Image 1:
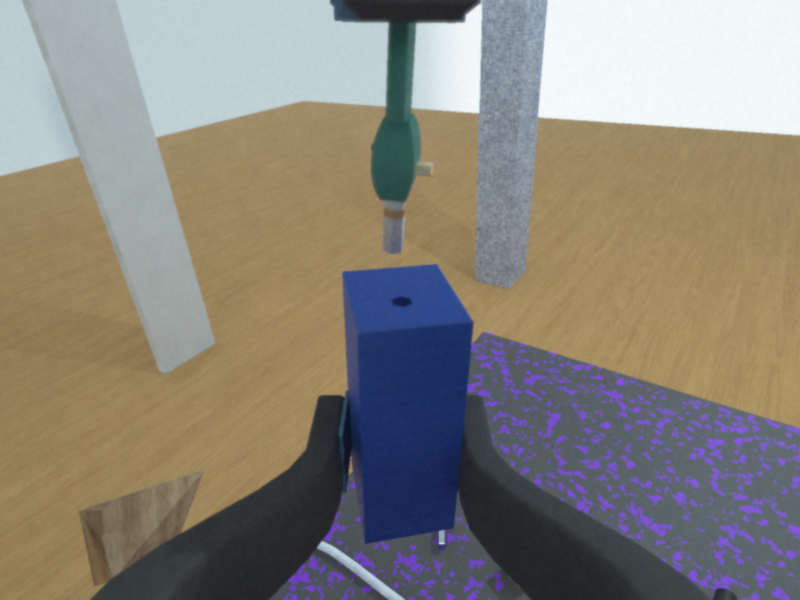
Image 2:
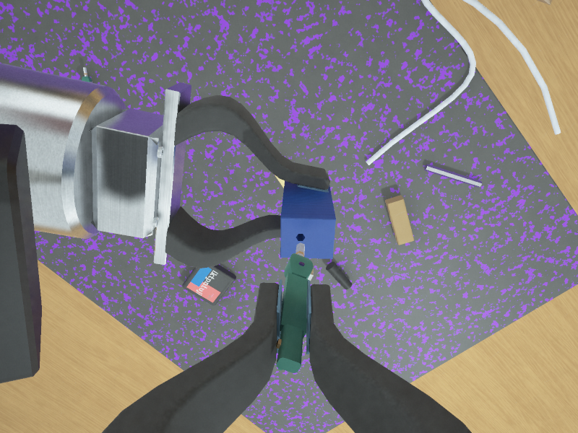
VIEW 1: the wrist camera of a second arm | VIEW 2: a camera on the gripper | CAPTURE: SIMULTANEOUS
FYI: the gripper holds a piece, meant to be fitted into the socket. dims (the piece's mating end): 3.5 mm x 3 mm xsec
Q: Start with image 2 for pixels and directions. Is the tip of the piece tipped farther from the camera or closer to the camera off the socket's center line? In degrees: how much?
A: 2° closer
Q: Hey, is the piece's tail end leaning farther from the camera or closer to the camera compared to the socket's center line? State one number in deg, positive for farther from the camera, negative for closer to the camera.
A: 2
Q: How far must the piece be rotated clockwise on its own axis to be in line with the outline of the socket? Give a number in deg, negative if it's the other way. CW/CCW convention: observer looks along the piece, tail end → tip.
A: -20
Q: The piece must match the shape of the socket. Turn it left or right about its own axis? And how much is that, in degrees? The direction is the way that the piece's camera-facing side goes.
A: 20° left
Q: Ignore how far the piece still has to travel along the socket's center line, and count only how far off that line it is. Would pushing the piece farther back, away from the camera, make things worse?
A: No
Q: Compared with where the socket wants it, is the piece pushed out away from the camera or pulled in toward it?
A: Pulled in
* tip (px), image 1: (392, 249)
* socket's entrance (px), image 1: (401, 301)
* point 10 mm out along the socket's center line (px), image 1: (402, 248)
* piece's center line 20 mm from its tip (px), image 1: (398, 123)
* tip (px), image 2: (300, 246)
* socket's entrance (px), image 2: (300, 237)
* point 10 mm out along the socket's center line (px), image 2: (300, 250)
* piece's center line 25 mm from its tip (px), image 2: (296, 286)
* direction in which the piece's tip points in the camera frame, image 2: [0.08, -0.48, 0.87]
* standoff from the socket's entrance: 10 mm
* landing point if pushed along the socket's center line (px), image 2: (300, 234)
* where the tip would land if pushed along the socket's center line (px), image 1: (392, 302)
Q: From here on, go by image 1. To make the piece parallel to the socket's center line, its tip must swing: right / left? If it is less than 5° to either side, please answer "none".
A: none
